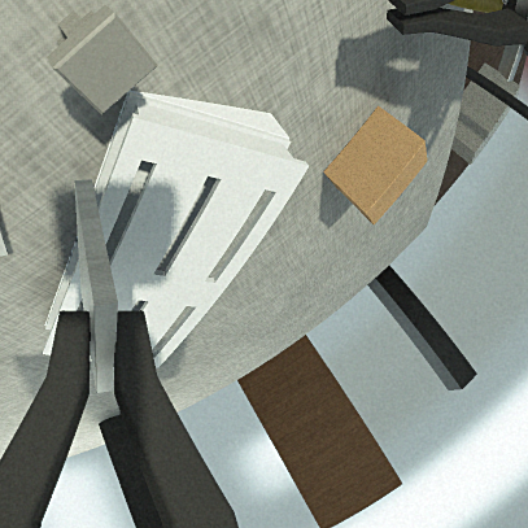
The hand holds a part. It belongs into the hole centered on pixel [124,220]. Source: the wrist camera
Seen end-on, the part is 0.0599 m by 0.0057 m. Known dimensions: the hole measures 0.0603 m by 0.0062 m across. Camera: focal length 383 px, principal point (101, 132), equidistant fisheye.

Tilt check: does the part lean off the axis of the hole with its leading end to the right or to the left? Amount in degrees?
8 degrees left
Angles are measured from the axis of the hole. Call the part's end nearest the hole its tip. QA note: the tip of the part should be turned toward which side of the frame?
Right
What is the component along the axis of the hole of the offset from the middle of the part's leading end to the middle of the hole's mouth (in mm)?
16
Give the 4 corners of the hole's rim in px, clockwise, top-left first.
(141, 160), (156, 163), (109, 267), (97, 264)
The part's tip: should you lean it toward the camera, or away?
away
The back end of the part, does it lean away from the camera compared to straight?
Yes
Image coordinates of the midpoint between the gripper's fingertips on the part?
(101, 324)
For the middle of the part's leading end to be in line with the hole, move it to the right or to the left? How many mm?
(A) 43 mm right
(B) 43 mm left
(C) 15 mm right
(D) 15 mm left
C
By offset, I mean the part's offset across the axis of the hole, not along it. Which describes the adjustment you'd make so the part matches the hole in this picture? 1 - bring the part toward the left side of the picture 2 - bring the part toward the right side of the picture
2
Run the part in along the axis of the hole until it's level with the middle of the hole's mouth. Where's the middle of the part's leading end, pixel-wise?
(86, 214)
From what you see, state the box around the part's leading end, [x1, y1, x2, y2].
[74, 178, 93, 288]
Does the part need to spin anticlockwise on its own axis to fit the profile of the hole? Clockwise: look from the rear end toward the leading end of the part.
no
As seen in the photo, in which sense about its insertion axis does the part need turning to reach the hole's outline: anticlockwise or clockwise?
clockwise
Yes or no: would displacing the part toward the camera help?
No
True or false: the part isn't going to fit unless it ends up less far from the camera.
False
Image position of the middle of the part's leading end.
(85, 241)
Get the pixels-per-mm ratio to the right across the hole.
2.4
